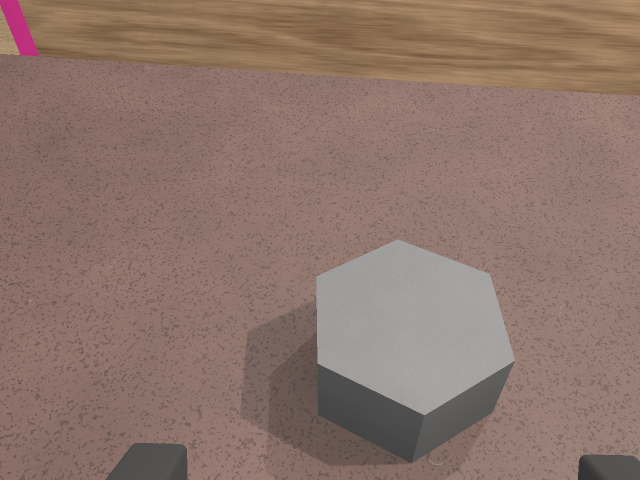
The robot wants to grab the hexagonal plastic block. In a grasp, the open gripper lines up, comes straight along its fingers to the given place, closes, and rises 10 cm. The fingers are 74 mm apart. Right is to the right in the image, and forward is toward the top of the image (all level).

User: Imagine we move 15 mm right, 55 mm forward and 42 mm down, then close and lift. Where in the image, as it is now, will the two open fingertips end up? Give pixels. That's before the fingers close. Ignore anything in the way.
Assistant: (286, 346) and (525, 352)

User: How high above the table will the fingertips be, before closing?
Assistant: 19 mm

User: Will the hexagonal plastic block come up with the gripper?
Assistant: Yes
